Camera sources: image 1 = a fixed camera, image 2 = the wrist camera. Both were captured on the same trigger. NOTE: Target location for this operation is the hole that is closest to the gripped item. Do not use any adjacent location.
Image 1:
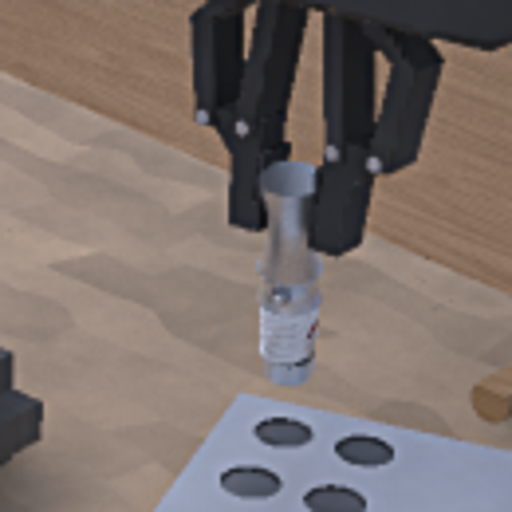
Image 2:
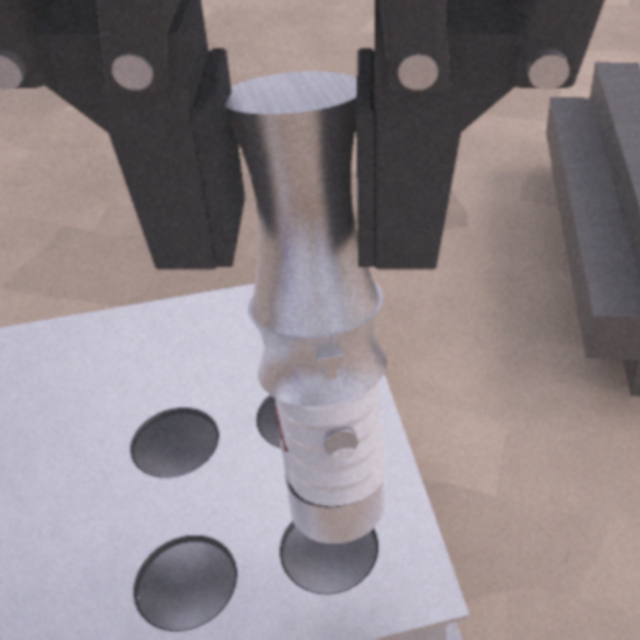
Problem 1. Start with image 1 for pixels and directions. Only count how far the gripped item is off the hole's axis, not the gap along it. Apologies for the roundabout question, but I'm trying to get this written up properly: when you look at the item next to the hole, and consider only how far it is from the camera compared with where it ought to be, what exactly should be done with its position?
Move it closer to the camera
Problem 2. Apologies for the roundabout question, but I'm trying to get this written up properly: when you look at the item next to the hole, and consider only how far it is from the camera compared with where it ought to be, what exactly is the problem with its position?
It's too far from the camera
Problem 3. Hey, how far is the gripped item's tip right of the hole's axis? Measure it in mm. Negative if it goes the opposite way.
+0.1
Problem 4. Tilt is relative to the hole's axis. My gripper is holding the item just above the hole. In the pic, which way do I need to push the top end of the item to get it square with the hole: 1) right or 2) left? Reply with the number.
1
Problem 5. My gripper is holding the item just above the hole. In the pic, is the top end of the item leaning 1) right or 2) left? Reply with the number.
2
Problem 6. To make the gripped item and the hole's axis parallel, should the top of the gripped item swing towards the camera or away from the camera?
away
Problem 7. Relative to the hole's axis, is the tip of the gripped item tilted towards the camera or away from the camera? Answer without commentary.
away
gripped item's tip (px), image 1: [288, 370]
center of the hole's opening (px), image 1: [283, 432]
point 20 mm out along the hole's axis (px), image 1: [287, 381]
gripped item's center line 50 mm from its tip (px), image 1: [290, 251]
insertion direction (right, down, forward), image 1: [-0.06, 0.90, 0.44]
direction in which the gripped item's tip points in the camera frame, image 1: [0.01, 0.80, 0.60]
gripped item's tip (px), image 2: [338, 508]
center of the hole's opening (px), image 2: [329, 547]
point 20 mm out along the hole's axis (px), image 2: [324, 486]
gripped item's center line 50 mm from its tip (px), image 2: [311, 266]
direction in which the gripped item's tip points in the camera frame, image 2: [0.06, 0.90, 0.43]
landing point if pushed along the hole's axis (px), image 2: [342, 571]
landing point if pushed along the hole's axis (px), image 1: [284, 423]
